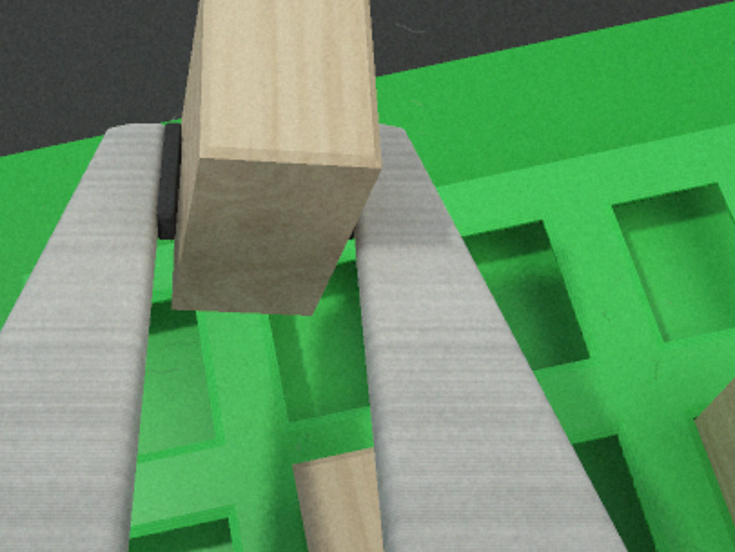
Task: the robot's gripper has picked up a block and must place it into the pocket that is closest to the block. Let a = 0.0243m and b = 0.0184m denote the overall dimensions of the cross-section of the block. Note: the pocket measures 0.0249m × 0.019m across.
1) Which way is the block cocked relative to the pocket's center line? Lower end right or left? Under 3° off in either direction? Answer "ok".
left
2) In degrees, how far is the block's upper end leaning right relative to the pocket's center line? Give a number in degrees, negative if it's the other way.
13.8
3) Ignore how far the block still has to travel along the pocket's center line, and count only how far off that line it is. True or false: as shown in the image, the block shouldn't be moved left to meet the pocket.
True
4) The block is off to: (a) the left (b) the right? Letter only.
a
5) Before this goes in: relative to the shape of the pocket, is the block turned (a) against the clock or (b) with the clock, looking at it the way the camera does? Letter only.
b
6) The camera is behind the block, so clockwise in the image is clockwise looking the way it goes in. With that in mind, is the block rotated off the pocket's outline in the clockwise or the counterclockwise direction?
It's rotated off in the clockwise direction.
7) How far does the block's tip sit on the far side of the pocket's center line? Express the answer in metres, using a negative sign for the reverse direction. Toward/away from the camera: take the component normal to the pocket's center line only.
0.003
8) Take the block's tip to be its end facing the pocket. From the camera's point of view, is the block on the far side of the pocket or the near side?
The far side
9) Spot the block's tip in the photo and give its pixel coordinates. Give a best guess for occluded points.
(241, 229)
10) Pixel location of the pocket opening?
(329, 335)
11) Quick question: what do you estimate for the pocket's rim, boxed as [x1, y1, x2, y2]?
[260, 254, 403, 421]
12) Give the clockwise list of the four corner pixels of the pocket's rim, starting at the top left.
(260, 277), (368, 254), (403, 397), (288, 421)
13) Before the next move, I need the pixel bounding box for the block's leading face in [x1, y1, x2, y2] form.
[177, 153, 304, 311]
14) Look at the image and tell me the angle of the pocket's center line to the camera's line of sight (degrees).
17.5°
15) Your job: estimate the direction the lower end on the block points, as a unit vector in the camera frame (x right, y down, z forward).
[-0.13, 0.56, 0.82]
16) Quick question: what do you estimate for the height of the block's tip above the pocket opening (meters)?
0.043 m
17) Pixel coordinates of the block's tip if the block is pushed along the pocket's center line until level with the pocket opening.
(271, 328)
